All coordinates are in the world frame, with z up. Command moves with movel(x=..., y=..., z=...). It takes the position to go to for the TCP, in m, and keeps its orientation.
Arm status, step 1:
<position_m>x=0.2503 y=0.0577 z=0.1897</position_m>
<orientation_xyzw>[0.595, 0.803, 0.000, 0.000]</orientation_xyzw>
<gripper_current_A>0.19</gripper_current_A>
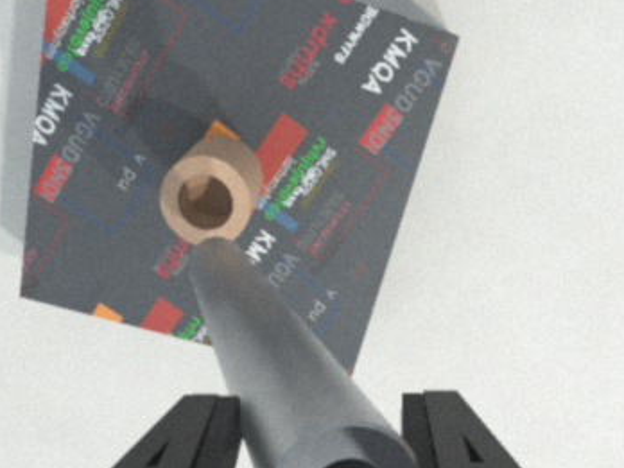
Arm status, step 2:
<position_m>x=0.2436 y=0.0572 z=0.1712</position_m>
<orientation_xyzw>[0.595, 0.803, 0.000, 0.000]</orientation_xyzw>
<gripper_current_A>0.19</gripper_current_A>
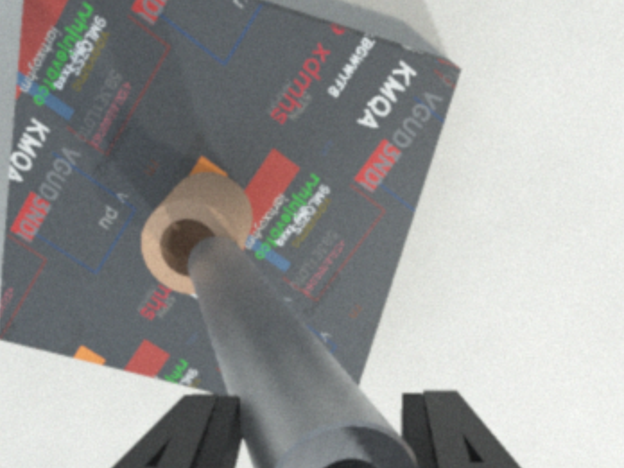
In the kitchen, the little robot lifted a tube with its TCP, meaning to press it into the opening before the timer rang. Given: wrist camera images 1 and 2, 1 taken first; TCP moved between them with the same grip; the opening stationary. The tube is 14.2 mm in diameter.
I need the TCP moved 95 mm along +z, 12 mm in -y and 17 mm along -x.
movel(x=0.2266, y=0.0452, z=0.2662)
